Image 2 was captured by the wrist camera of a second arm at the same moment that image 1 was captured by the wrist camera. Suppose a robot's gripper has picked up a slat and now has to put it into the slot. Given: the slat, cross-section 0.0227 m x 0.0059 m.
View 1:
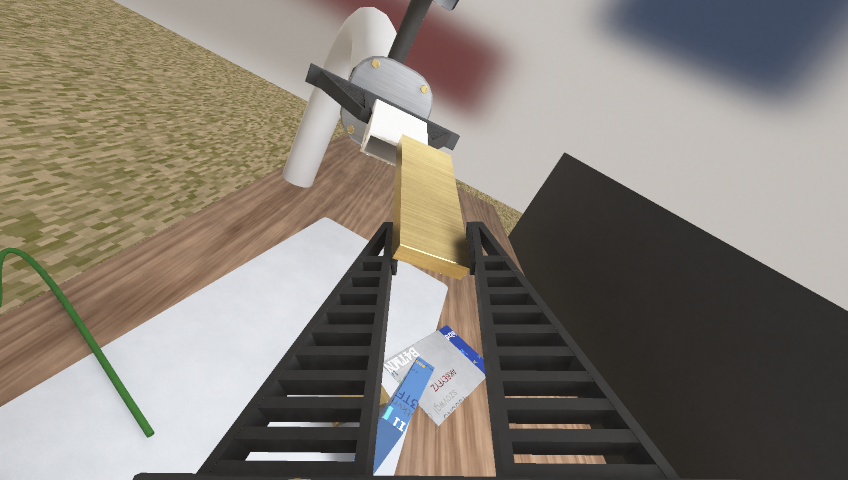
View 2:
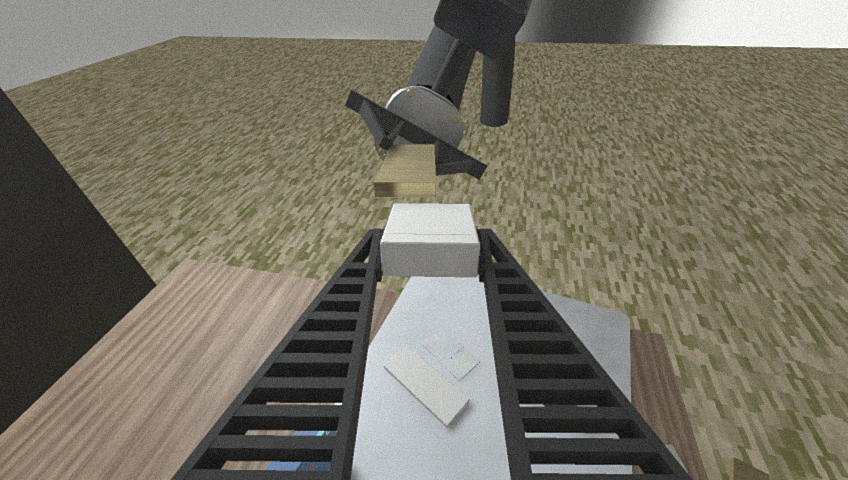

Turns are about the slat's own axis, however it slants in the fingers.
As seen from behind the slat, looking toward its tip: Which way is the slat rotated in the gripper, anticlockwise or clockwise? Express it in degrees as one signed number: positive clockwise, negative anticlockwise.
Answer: 28
